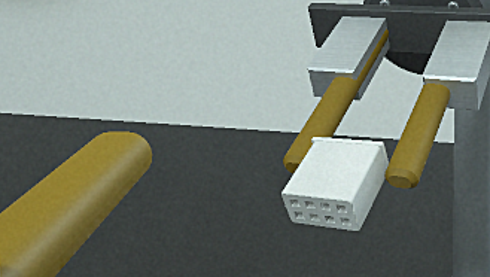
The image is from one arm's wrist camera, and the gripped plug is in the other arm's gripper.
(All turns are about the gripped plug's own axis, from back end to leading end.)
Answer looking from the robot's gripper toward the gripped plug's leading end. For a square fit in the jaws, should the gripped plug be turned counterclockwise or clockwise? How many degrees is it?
4° counterclockwise

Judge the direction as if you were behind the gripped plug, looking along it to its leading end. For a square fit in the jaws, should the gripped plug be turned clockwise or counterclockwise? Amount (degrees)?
4° counterclockwise
